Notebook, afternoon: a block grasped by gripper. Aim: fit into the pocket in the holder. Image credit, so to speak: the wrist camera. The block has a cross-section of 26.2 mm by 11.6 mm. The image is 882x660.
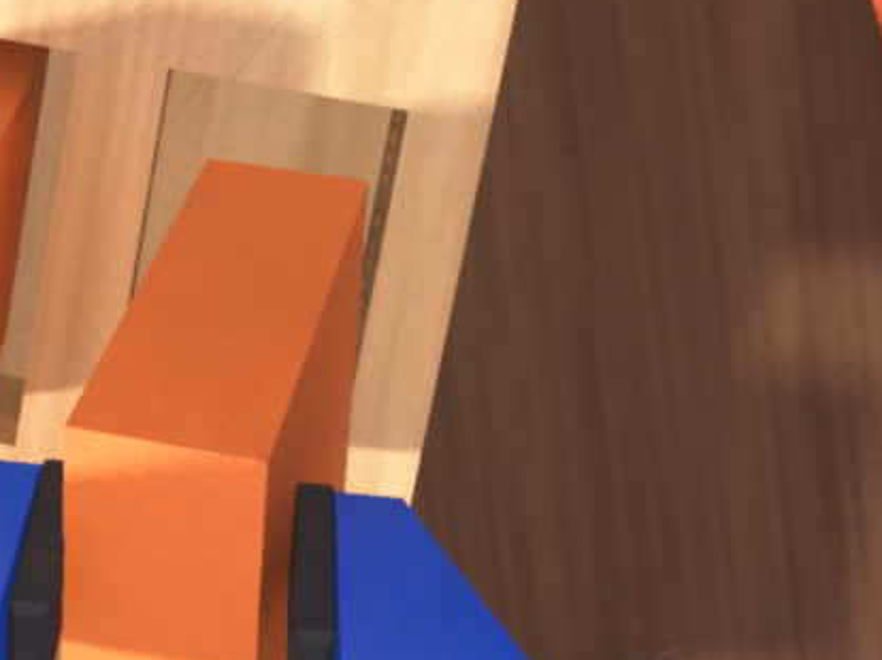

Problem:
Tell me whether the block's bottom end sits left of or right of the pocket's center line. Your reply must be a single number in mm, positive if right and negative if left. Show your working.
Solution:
Leading end at (277, 328), pocket at (250, 292)
Gap along the axis ≈ 6.6 mm
Pushed straight in, it lands at (279, 297)
Its miss has a component of 29.0 px right
Scale that way ≈ 13.11 px/mm
Offset = 29.0 / 13.11 = 2.2 mm
=> 2.2
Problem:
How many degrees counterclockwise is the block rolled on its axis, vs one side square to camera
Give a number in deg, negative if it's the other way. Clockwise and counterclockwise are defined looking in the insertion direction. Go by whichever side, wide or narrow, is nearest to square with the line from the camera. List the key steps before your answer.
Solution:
Across its leading end, its midline runs from (201, 316) to (356, 341)
Square to the camera, that would run from (204, 298) to (352, 359)
So it's rolled about 15° counterclockwise
=> 15
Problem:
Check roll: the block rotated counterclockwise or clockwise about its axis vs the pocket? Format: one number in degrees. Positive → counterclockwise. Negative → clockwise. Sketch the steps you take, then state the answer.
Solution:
Across its leading end, its midline runs from (201, 316) to (356, 341)
Matched to the pocket, that would run from (201, 308) to (355, 348)
So it's rolled about 6° counterclockwise
=> 6
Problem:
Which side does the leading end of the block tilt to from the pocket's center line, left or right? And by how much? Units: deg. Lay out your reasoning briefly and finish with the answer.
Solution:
Leading end at (277, 328)
30 mm back along its center line: (180, 576)
If it were straight, that would be at (271, 513)
The difference has a component of 87.5 px left
At about 16.86 px/mm, that's 87.5 / 16.86 = 5.2 mm
Its back end leans asin(5.2 / 30) = 10° that way, so its leading end points right
=> right, 10°
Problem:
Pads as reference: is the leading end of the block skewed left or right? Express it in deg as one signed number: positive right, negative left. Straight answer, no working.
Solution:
10
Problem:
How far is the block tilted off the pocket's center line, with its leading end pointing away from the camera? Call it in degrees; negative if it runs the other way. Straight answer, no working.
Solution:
-10
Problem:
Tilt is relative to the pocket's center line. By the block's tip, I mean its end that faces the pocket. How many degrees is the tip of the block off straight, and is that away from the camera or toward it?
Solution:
10°, toward the camera
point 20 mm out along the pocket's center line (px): (242, 395)
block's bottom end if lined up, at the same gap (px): (247, 323)
